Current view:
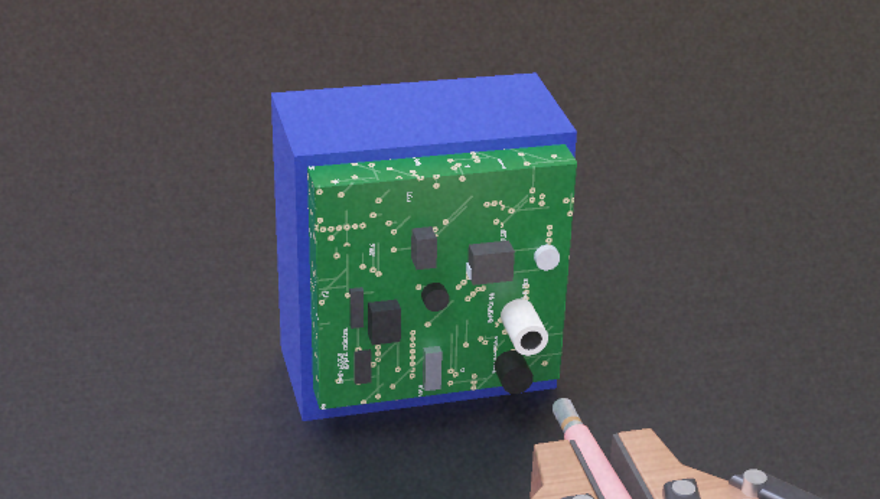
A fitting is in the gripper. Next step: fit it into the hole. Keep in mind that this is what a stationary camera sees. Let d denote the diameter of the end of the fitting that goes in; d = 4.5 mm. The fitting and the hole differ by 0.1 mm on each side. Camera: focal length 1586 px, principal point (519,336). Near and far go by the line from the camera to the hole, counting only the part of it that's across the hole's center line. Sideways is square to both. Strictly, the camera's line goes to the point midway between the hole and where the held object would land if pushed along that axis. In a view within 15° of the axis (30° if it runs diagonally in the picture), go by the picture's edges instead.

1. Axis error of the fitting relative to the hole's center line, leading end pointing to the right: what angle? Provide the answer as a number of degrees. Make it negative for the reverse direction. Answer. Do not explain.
0
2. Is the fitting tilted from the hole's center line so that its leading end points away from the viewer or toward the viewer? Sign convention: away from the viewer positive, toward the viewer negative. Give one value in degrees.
0
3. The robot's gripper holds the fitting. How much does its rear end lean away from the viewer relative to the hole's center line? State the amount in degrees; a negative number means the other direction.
0
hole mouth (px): (531,340)
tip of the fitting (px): (561,406)
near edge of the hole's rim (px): (527,333)
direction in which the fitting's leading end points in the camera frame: [-0.28, -0.55, 0.79]
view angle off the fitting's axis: 41 degrees
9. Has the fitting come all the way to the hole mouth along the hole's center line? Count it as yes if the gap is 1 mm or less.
no
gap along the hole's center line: 23.6 mm
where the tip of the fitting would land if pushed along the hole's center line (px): (530,345)
